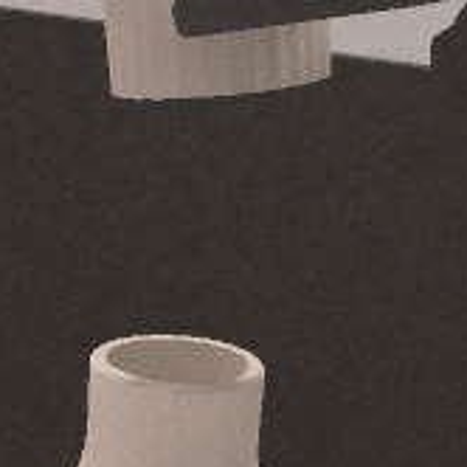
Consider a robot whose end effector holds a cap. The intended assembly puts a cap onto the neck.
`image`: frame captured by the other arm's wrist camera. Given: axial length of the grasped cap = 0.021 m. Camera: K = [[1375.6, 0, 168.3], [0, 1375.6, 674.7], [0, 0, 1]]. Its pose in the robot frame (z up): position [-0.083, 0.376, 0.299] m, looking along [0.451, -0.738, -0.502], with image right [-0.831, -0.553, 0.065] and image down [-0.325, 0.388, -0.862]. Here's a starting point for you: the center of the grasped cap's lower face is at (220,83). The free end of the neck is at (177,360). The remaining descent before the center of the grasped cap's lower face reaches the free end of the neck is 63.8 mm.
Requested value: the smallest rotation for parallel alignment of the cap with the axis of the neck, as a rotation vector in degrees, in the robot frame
[4, -8, 0]
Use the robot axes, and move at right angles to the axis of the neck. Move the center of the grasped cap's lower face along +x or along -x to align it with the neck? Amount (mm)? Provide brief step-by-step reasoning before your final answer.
Move right ≈ -5.2 mm, along [-0.85, -0.52, 0.00]
Move to the far side ≈ 0.7 mm, along [0.52, -0.85, 0.00]
x: -5.2 × -0.85 + 0.7 × 0.52 = 4.8 mm
=> +x, 4.8 mm
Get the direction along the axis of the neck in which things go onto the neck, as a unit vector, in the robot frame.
[0.00, 0.00, -1.00]
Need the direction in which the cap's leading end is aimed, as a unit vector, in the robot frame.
[-0.14, -0.07, -0.99]
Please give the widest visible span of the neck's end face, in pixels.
168 px
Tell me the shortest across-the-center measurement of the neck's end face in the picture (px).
51 px
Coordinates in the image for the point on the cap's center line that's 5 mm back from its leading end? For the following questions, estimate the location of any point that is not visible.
(219,58)
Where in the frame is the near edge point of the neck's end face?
(175,387)
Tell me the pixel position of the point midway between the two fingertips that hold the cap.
(203,11)
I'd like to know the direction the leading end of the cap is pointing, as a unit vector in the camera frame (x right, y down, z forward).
[0.09, 0.87, 0.48]
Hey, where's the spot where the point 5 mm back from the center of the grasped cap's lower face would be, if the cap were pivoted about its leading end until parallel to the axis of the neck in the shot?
(222,58)
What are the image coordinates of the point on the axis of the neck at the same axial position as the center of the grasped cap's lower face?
(197,80)
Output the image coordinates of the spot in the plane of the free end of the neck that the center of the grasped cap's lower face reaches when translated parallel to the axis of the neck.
(199,362)
